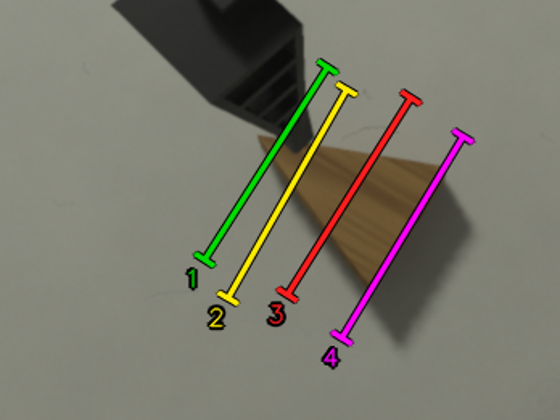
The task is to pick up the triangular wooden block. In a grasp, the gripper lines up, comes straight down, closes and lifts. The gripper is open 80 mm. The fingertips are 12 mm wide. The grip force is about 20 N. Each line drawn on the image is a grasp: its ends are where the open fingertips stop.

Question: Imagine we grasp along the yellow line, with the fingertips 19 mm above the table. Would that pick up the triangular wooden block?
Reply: No
